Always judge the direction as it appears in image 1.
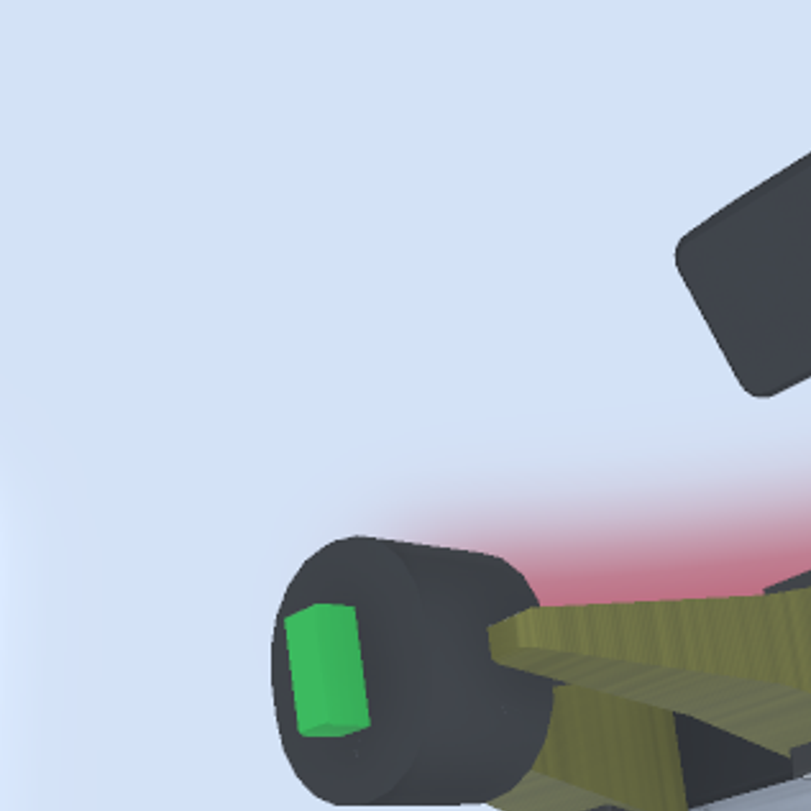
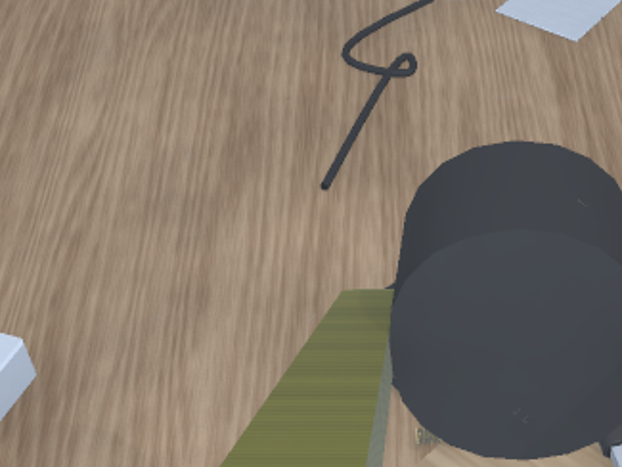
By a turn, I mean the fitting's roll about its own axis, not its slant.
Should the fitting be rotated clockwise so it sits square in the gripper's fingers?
No
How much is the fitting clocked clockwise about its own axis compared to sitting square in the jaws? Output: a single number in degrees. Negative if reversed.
2.3
